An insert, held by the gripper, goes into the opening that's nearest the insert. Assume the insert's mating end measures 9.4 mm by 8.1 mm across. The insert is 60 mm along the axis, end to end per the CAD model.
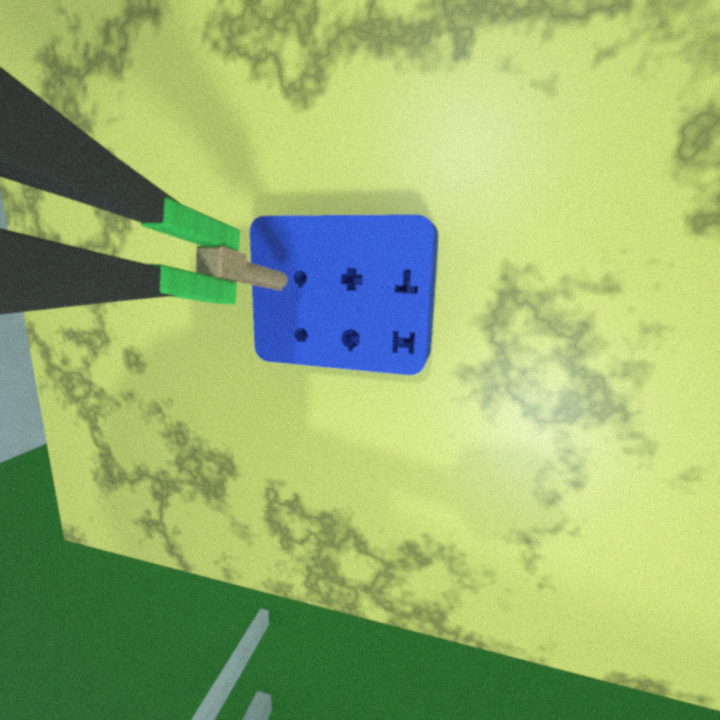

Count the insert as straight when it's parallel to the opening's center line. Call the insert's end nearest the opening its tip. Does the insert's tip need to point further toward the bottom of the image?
No
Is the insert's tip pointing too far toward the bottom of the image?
Yes
